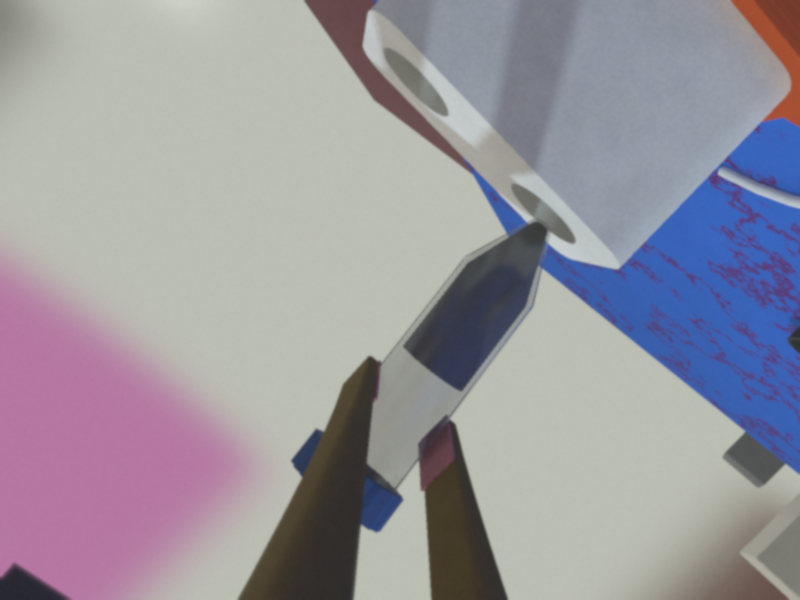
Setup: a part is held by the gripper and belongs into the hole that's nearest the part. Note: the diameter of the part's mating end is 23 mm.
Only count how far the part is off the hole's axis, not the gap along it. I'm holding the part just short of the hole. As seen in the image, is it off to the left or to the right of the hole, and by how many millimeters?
To the right, 2.0 mm
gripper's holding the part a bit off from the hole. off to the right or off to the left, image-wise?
to the right
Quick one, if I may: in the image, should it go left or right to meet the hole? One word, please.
left
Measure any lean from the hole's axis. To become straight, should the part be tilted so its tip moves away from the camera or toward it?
It should be tilted so its tip moves toward the camera.
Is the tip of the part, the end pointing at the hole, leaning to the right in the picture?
No
